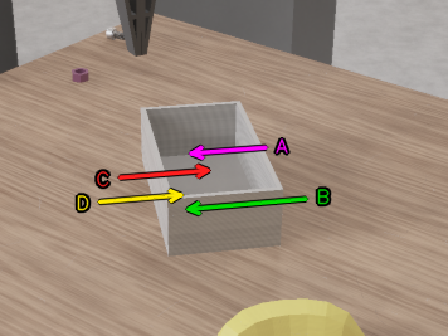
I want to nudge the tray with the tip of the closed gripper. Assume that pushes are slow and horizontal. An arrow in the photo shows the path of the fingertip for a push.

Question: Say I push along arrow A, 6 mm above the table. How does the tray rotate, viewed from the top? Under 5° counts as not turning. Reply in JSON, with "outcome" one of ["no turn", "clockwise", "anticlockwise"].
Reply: {"outcome": "anticlockwise"}
